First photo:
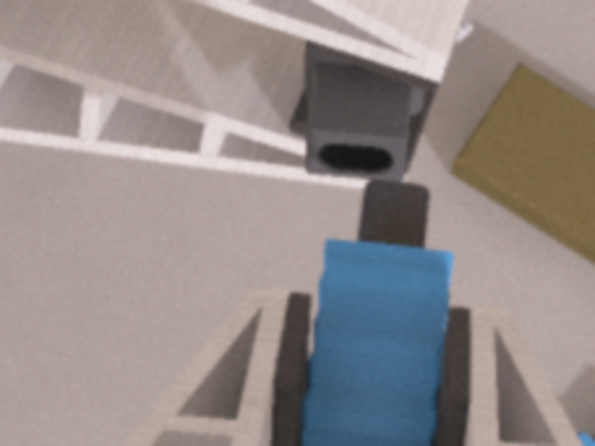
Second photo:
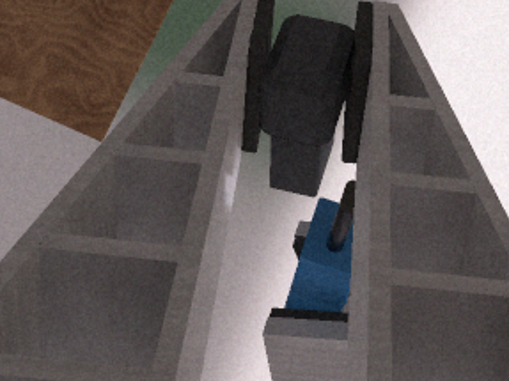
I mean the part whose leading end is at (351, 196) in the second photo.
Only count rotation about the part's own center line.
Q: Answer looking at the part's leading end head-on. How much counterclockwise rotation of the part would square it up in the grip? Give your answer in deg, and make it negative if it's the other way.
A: 0.1
